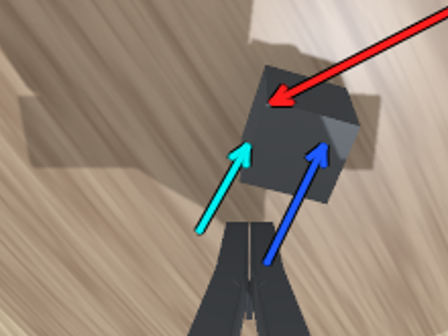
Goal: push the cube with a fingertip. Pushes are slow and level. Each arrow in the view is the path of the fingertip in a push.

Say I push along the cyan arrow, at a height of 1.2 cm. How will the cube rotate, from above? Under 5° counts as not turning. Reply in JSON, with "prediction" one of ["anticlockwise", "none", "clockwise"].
{"prediction": "clockwise"}
